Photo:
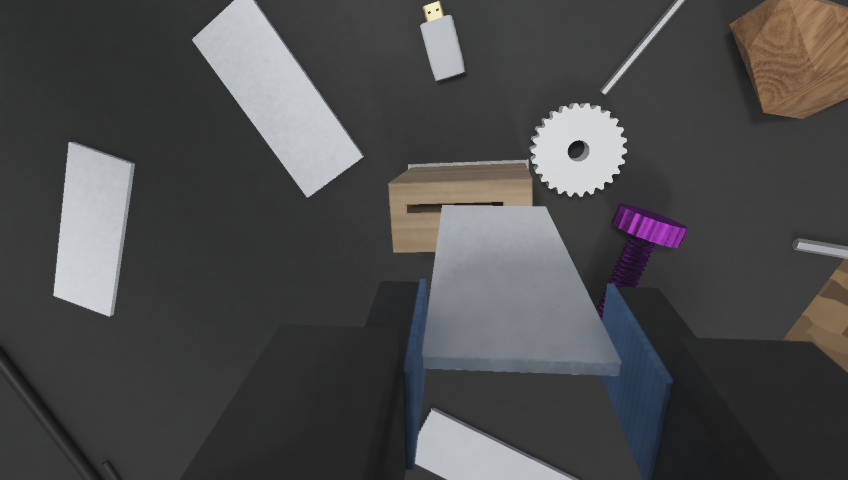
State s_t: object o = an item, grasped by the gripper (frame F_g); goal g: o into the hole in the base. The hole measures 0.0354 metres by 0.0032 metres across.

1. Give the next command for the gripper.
Tilt the item's rear end 4 degrees left and 7 degrees up in the image, pivoting on its tip. Turn it 3 degrees counterclockwise, as seen from its rear end. Move the item 14 mm left and 2 mm down in the image. Then push it straight in.
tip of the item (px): (493, 209)
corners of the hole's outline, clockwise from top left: (406, 204), (503, 202), (503, 211), (407, 213)
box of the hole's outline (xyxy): [406, 202, 503, 213]
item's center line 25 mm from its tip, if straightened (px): (492, 226)
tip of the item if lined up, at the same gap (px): (451, 213)
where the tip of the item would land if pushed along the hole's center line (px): (493, 204)
